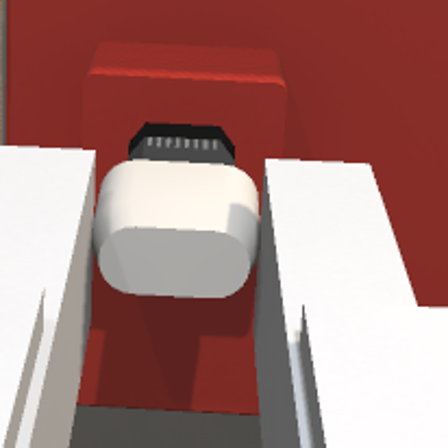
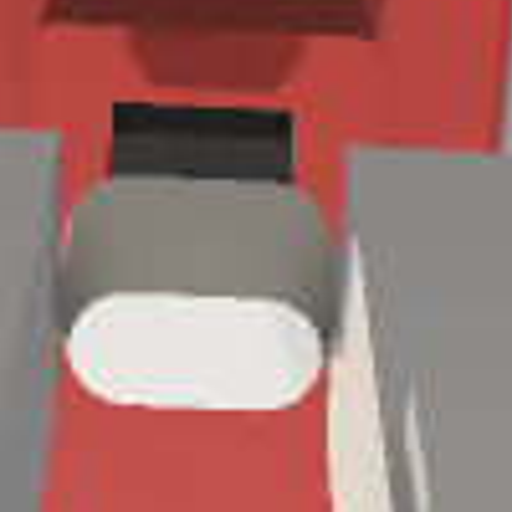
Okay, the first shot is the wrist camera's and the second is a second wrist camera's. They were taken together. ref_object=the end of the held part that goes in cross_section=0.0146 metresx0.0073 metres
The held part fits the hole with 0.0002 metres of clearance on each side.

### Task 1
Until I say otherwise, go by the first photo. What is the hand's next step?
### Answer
It's lined up and straight, so push it straight in.
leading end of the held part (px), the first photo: [181, 162]
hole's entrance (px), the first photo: [181, 149]
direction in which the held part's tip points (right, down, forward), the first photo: [0.05, -0.28, 0.96]
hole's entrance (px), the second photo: [200, 149]
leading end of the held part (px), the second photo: [199, 176]
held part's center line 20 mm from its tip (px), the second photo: [196, 276]
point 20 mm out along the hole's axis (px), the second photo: [197, 243]
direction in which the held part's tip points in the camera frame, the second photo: [0.03, -0.29, 0.96]
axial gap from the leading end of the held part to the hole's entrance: 5.7 mm
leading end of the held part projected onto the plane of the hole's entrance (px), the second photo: [199, 151]
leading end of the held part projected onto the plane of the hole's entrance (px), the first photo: [182, 148]
